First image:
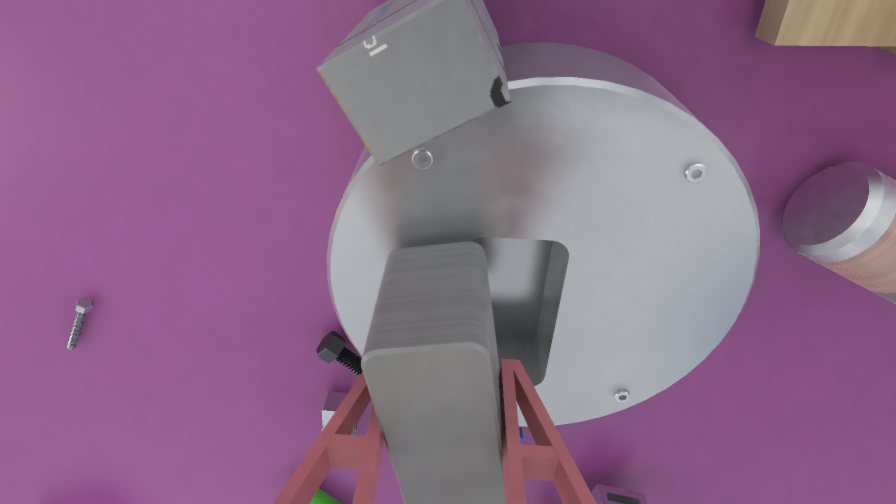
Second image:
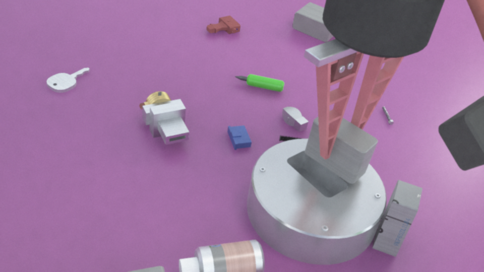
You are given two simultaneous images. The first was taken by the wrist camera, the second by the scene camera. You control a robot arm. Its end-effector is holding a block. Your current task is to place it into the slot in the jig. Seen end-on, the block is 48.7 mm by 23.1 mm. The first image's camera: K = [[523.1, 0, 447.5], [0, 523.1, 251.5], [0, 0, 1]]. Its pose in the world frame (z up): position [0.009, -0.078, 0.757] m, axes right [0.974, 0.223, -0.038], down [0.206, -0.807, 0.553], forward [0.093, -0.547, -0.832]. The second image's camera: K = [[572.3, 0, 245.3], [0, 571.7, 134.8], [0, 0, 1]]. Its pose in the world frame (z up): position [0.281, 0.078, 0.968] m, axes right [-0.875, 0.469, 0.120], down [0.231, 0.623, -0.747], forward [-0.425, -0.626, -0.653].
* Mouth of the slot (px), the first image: (508, 319)
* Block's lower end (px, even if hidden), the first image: (448, 325)
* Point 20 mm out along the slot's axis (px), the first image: (513, 376)
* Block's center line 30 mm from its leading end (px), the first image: (443, 420)
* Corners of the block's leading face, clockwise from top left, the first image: (387, 250), (480, 241), (499, 387), (421, 393)
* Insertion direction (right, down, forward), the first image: [0.04, -0.55, 0.83]
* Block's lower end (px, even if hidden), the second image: (334, 162)
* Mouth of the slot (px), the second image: (316, 173)
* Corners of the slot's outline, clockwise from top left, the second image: (284, 160), (306, 149), (350, 186), (328, 199)
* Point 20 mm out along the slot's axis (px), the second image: (322, 155)
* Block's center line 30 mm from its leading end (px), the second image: (343, 135)
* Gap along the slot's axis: 6.5 mm
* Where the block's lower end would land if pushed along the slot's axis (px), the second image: (332, 167)
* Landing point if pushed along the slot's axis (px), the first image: (449, 308)

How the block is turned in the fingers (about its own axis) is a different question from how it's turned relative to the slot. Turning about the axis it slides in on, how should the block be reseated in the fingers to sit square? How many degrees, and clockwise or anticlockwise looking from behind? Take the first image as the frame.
10.5 degrees clockwise

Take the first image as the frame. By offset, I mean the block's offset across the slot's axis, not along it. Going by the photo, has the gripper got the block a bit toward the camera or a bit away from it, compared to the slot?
A bit toward the camera, 4.1 mm.

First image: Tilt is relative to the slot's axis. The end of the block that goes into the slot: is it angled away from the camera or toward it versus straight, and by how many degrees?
Away from the camera, 1.6°

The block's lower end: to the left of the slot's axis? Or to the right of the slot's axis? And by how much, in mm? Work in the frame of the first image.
Left, 15.5 mm

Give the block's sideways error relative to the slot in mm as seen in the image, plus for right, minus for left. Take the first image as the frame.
-15.5 mm

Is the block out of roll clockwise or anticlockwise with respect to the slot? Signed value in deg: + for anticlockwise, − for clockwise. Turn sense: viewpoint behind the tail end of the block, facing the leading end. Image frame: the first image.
10.5
